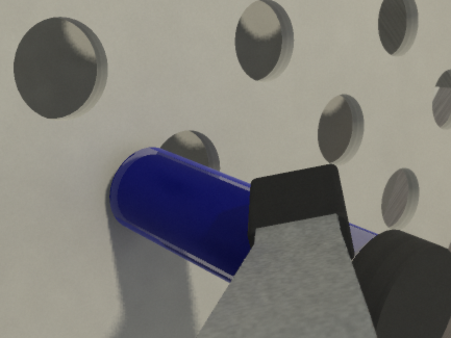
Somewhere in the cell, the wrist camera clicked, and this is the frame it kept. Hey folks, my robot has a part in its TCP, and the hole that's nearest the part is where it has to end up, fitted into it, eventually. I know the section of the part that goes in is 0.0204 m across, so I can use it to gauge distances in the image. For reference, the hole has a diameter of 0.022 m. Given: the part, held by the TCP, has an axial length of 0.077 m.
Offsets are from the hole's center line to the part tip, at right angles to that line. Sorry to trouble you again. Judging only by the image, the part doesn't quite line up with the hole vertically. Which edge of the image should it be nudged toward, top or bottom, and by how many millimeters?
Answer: Top, 6 mm
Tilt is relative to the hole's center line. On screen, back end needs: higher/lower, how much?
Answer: Higher, 6°
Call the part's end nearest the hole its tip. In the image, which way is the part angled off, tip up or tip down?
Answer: Tip up
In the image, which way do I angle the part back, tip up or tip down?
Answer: Tip down
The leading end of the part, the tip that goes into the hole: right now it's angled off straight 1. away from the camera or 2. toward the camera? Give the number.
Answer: 2
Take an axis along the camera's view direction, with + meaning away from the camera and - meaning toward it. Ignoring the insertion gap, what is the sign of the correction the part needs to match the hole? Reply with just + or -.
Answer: +
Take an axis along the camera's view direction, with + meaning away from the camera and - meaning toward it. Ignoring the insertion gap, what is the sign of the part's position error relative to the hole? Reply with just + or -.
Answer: -
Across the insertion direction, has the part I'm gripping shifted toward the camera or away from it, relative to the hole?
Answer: It has shifted toward the camera.
